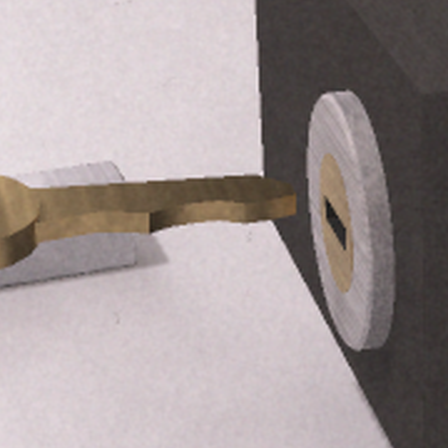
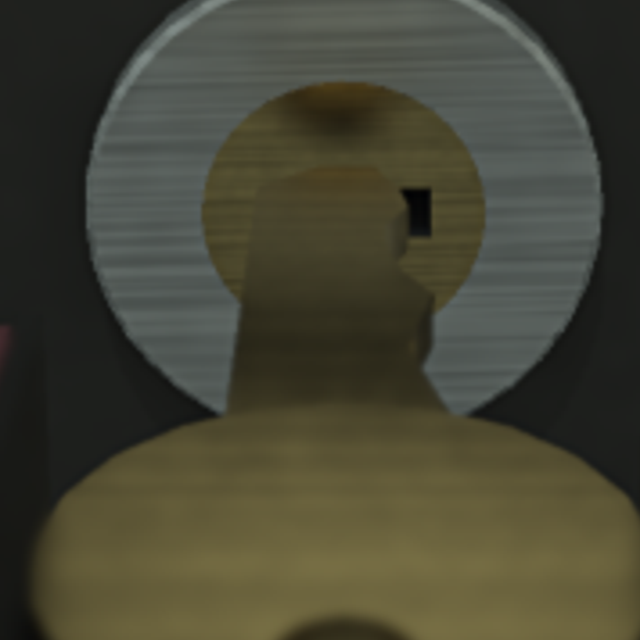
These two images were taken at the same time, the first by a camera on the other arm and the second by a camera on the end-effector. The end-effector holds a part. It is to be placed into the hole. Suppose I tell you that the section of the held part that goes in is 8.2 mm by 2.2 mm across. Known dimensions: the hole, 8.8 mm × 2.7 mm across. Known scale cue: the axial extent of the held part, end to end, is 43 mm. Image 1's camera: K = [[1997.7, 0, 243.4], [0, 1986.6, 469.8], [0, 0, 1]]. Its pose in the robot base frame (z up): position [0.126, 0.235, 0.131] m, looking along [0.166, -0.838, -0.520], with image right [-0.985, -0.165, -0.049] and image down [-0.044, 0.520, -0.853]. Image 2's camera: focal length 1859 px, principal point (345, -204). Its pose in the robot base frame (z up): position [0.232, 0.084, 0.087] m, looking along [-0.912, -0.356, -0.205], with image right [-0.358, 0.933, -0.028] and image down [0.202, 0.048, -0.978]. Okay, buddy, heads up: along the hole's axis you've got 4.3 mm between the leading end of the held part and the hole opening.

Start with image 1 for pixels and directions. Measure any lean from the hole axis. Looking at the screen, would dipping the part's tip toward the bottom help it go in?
No
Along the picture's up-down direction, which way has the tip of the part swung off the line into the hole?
Downward
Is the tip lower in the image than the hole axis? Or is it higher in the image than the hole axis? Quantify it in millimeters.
3 mm higher
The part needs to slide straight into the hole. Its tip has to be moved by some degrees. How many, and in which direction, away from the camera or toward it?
2 degrees, toward the camera.
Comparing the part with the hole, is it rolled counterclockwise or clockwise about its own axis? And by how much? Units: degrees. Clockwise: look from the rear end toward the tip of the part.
2° clockwise
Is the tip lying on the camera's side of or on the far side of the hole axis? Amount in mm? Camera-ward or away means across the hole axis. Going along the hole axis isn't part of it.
2 mm to the camera's side
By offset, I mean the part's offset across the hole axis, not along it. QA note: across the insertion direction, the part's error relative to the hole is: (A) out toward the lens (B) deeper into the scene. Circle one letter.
A
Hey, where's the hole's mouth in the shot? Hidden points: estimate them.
(336, 223)
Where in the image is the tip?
(293, 198)
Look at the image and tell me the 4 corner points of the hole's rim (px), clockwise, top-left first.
(325, 194), (346, 228), (346, 253), (326, 218)
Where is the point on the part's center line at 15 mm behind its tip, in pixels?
(144, 208)
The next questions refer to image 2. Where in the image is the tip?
(346, 187)
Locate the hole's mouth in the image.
(343, 214)
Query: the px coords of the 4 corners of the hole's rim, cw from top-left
(255, 191), (430, 187), (431, 237), (257, 242)
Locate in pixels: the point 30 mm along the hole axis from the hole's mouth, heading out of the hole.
(342, 586)
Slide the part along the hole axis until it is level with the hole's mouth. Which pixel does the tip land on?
(346, 151)
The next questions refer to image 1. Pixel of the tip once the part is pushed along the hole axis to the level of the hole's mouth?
(335, 193)
